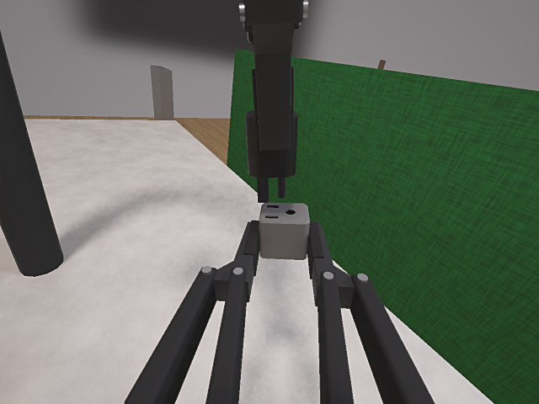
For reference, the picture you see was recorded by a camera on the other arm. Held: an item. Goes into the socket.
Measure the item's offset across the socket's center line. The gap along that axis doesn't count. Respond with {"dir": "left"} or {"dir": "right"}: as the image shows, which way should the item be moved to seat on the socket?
{"dir": "right"}
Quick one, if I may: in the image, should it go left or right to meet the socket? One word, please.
right
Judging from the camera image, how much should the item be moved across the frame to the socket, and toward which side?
6 mm toward the right
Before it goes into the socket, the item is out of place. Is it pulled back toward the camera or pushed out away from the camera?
Pushed out
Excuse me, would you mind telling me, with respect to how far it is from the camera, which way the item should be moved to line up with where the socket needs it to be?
Nearer the camera
